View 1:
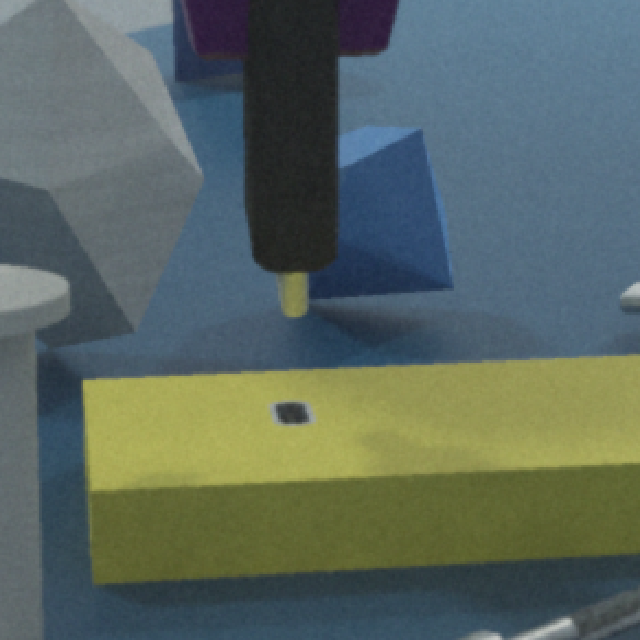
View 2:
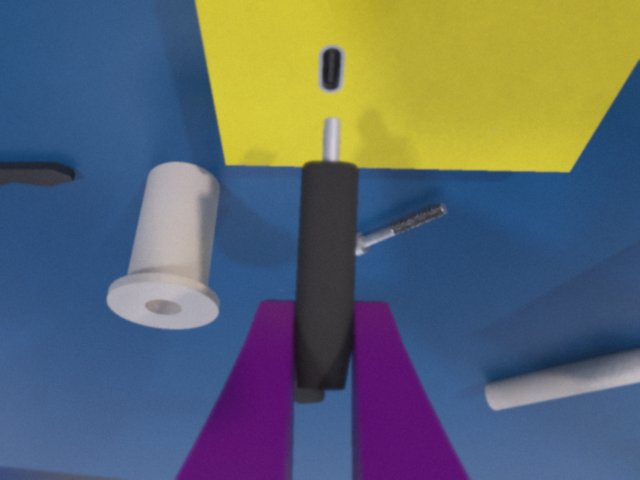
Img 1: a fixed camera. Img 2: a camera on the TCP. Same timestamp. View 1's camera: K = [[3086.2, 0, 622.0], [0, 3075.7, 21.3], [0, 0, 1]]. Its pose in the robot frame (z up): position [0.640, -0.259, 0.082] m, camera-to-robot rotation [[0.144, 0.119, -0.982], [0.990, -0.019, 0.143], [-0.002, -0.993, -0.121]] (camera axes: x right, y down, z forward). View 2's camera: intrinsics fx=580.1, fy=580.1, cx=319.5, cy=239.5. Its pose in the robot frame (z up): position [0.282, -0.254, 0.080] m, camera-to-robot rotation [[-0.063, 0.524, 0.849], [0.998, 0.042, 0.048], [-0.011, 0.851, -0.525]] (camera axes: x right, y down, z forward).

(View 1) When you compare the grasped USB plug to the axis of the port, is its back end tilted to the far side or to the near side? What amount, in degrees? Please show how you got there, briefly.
If it were straight, the grasped USB plug would be seen about 78° from end-on
It's seen about 53° from end-on
Its back end leans 78 - 53 = 25° to the near side, so its leading end points to the far side
=> Near side, 25 deg
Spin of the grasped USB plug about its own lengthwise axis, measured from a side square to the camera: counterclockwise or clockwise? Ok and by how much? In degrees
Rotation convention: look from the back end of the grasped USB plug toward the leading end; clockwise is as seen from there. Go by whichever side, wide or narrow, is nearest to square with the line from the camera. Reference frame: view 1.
Counterclockwise, 6 deg
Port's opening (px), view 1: (292, 413)
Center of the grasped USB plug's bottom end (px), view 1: (291, 292)
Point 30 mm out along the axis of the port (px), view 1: (287, 108)
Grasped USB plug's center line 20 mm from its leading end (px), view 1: (290, 120)
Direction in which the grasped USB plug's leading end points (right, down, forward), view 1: [-0.05, 0.85, 0.52]
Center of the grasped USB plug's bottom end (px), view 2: (332, 125)
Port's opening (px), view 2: (331, 69)
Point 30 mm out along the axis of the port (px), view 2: (331, 228)
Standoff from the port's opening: 11.9 mm
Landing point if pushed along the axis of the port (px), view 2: (332, 69)
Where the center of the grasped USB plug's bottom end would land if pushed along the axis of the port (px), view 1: (293, 413)
